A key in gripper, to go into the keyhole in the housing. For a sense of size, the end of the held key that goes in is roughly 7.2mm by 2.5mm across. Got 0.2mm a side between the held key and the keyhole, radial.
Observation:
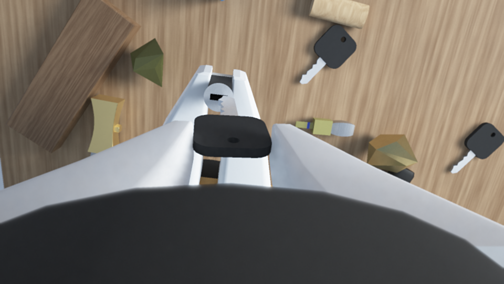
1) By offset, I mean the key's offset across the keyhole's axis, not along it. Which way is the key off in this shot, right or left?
It's off to the right.
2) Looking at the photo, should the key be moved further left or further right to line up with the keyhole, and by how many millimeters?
Further left, 3.0 mm
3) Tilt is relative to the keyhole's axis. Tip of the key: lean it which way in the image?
Right
